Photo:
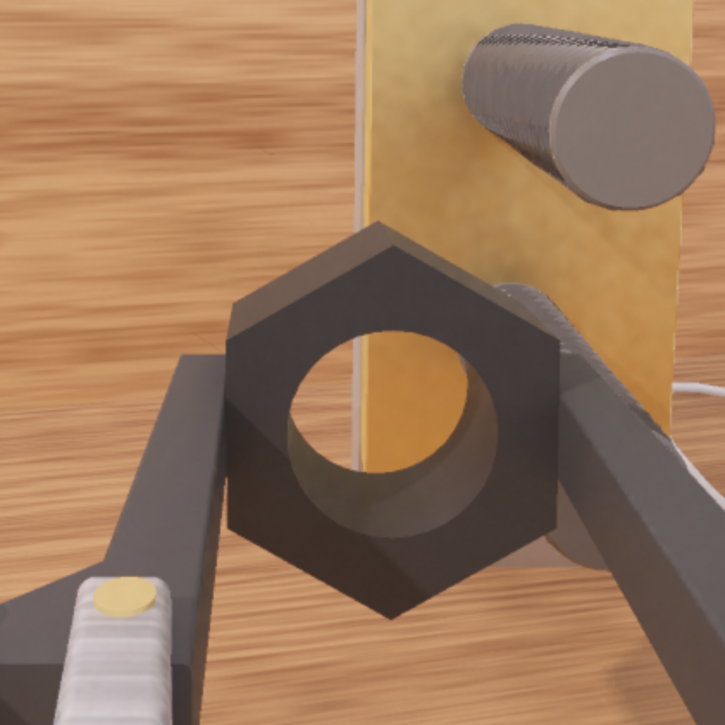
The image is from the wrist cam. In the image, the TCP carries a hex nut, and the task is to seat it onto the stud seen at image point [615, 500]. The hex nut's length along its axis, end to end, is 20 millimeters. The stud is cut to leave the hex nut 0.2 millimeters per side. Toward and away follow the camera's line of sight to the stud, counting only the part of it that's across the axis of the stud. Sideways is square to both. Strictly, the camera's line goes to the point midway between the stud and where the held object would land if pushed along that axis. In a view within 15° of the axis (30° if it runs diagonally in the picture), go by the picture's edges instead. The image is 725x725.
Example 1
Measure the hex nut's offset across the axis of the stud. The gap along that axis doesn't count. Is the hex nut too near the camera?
Yes
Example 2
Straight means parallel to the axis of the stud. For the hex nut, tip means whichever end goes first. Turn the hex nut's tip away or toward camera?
toward
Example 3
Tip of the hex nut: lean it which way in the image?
Right
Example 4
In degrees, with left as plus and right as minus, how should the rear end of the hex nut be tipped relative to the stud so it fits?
+2°
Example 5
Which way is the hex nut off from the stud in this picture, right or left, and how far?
Left, 23.2 mm
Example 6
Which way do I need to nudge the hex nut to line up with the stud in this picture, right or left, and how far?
Right, 23.2 mm
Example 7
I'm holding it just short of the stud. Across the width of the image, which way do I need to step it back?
To the right.
